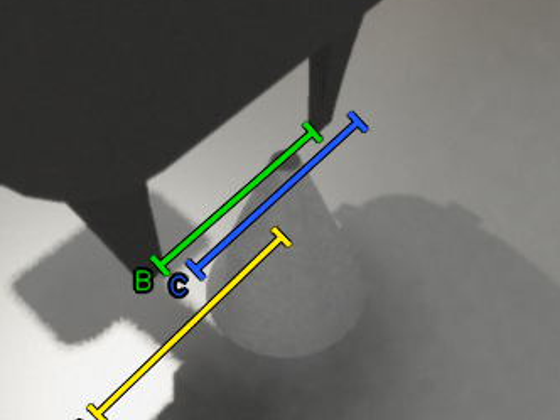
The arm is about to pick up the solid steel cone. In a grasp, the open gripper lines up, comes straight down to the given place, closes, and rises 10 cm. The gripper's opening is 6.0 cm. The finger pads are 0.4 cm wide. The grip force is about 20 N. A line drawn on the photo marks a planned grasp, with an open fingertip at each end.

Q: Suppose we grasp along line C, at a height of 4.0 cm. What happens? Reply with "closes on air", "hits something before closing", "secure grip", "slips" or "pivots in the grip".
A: secure grip
